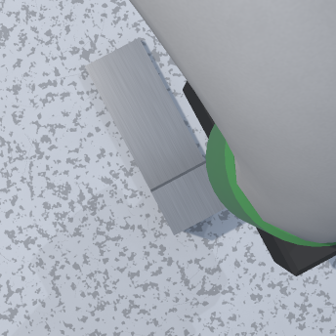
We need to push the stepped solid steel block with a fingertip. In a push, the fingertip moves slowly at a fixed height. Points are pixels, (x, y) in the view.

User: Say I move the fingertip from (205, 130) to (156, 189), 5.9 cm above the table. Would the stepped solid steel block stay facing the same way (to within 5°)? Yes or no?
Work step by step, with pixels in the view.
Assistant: In the view, it goes mostly down.
The center of mass is at (173, 166).
The push's line passes through the center of mass.
Pushing down, through the center of mass, slides it with almost no turn.
Answer: Yes
